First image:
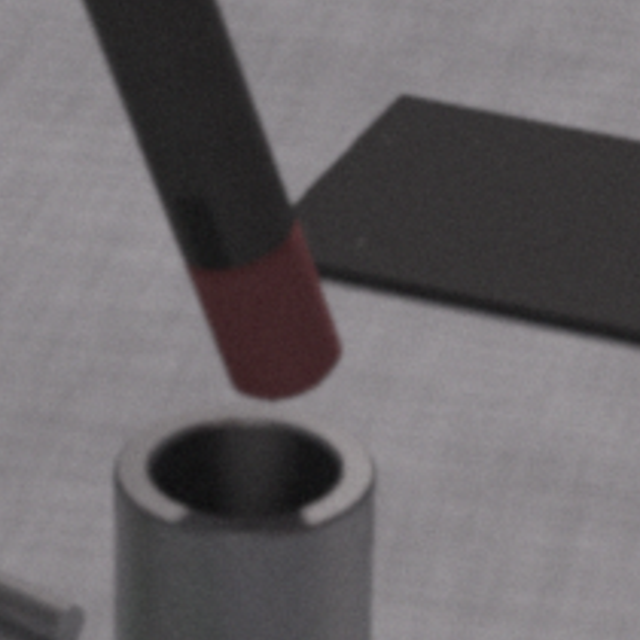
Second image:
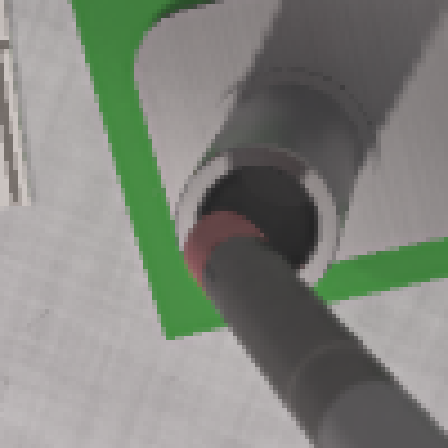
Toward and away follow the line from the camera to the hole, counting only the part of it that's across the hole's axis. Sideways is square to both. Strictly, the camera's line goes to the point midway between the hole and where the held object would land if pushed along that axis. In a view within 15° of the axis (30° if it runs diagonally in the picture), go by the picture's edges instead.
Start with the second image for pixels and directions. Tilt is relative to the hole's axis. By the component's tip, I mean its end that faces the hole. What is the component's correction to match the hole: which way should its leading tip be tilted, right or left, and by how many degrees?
Right, 15.5 degrees

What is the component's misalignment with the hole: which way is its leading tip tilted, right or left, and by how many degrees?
Left, 15.5 degrees

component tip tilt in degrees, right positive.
-15.5

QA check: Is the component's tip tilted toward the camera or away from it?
The tip is tilted 10.7° away from the camera.

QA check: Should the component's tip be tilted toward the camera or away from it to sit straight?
The tip should be tilted 10.7° toward the camera.

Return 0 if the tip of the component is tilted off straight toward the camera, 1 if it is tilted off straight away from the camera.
1

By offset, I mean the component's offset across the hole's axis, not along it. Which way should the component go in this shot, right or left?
It should go right.

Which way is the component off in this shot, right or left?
It's off to the left.
